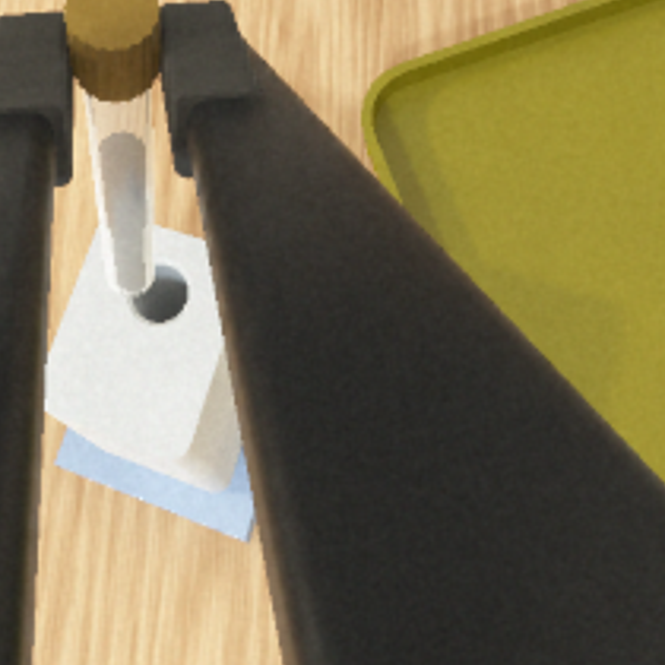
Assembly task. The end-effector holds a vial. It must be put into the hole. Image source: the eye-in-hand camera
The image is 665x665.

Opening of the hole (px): (159, 291)
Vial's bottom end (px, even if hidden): (130, 273)
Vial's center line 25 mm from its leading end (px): (126, 221)
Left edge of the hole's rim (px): (130, 293)
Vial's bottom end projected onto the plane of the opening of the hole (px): (170, 323)
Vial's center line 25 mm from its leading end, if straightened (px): (92, 226)

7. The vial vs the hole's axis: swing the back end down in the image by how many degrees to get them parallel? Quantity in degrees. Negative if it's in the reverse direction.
+1

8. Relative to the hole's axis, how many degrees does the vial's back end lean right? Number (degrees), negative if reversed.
+12

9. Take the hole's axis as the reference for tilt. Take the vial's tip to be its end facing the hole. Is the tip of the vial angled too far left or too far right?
Too far left

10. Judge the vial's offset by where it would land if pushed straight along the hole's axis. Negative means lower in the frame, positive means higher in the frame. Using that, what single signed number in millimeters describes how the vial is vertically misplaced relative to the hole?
-6.1 mm
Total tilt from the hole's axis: 12°
